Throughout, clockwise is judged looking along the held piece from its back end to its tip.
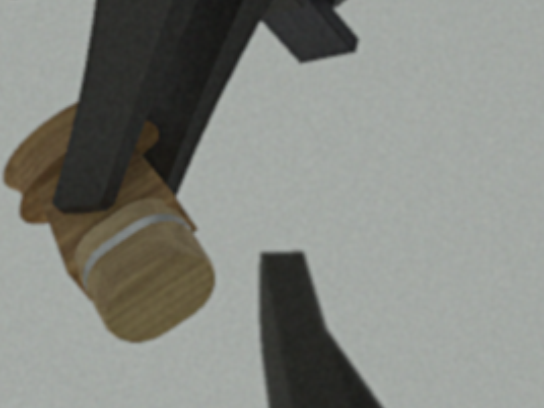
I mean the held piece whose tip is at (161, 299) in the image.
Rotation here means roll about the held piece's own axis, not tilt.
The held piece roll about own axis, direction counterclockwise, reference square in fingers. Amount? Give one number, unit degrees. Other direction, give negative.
+11
